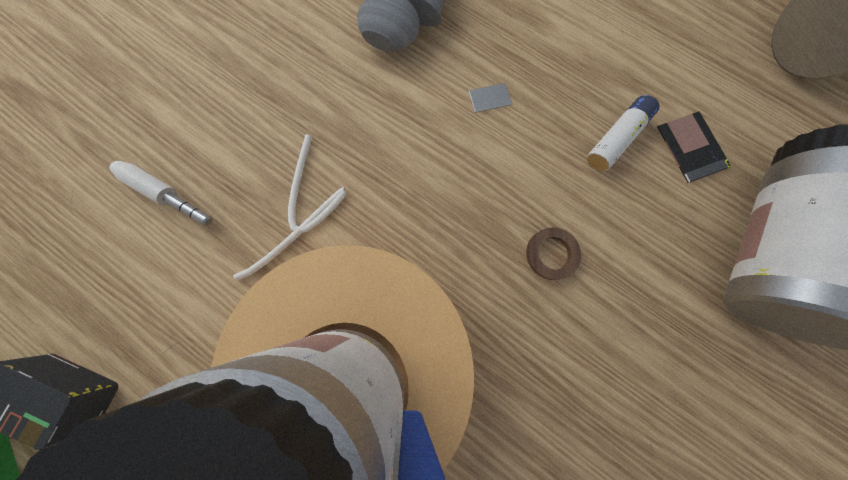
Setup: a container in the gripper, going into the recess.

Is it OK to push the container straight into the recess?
Yes. It's lined up and straight, so guide it straight in.
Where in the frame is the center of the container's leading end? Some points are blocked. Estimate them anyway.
(338, 396)
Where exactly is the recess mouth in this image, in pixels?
(342, 391)
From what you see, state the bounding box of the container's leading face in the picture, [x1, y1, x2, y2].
[278, 333, 399, 464]
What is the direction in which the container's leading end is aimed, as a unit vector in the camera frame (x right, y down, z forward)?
[0.00, 0.18, 0.98]
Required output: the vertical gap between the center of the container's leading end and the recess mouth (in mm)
5.2
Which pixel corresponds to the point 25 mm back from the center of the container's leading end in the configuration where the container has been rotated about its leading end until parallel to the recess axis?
(319, 418)
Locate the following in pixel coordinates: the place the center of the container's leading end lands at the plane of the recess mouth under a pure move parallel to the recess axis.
(342, 393)
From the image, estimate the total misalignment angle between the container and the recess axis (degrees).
0
